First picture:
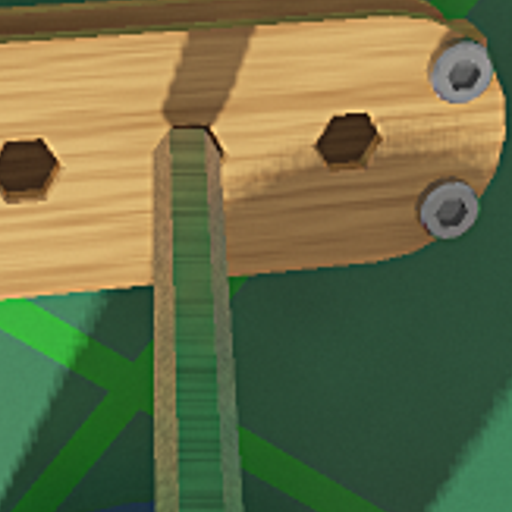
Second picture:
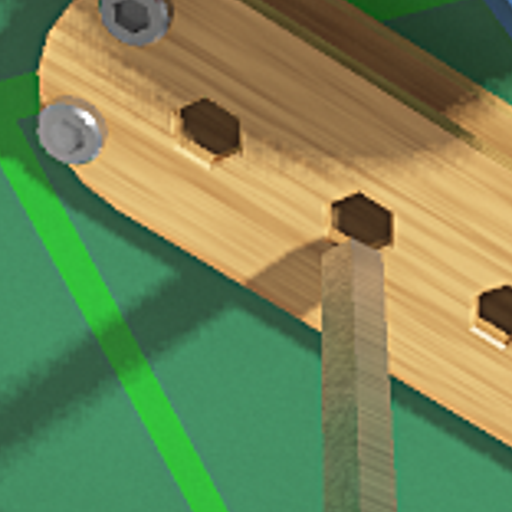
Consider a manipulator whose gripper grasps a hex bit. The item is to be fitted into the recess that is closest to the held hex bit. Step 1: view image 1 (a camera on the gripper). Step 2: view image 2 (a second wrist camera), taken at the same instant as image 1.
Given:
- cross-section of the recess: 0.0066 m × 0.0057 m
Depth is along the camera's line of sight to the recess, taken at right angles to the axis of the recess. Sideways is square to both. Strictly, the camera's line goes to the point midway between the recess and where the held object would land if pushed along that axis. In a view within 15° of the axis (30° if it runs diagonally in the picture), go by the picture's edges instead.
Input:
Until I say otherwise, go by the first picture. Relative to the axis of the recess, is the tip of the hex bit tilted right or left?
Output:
Right
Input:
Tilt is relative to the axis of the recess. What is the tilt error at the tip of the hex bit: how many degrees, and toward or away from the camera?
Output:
2° toward the camera
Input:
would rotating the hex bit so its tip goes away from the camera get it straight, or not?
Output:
yes
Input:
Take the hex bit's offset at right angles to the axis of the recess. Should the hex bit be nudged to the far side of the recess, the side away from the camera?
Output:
Yes
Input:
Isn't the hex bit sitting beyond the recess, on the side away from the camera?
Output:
No
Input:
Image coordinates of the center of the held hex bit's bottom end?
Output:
(186, 151)
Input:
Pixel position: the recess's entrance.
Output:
(191, 156)
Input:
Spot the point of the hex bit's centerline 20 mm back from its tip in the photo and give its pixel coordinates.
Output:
(190, 282)
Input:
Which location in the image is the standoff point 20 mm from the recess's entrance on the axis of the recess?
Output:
(247, 252)
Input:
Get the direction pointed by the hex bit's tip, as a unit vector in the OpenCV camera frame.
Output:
[-0.03, -0.61, 0.79]
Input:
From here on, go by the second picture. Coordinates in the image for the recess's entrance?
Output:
(358, 226)
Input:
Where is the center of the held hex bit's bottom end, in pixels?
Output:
(352, 266)
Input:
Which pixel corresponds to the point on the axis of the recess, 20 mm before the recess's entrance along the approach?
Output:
(299, 361)
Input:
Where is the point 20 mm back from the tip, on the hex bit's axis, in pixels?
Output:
(356, 404)
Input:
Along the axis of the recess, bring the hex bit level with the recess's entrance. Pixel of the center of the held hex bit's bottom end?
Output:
(359, 248)
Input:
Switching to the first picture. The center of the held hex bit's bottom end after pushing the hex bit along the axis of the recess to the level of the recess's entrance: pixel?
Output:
(178, 138)
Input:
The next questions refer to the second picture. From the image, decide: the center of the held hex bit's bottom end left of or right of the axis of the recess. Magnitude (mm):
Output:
0.9 mm right
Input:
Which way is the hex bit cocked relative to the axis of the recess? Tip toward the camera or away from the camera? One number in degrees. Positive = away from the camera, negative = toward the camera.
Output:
7
